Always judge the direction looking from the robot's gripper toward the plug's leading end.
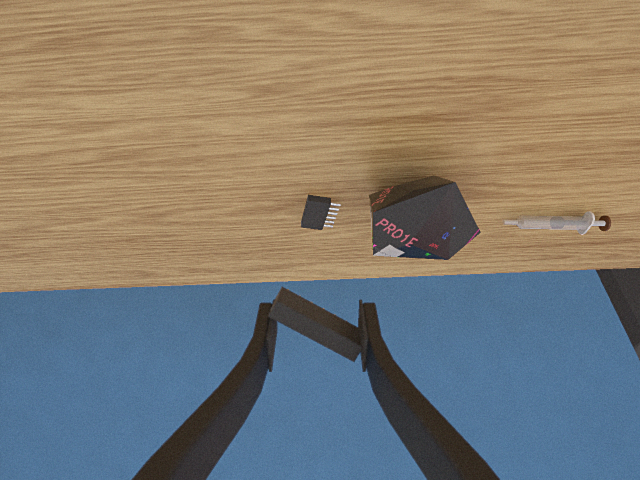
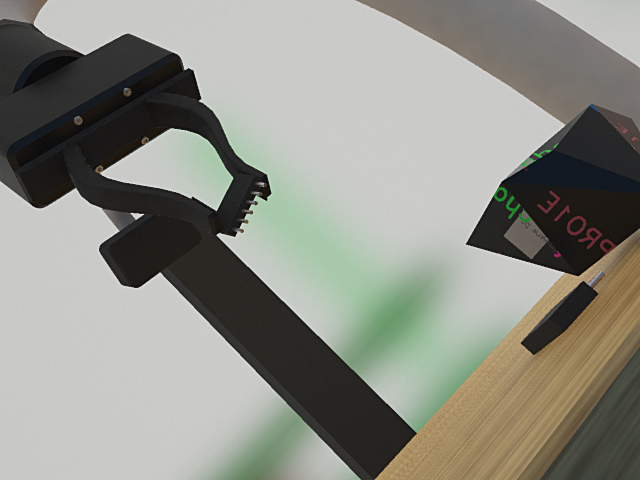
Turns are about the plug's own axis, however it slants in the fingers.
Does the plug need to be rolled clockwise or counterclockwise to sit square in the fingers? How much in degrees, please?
29 degrees counterclockwise
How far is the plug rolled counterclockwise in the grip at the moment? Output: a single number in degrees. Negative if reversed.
-29
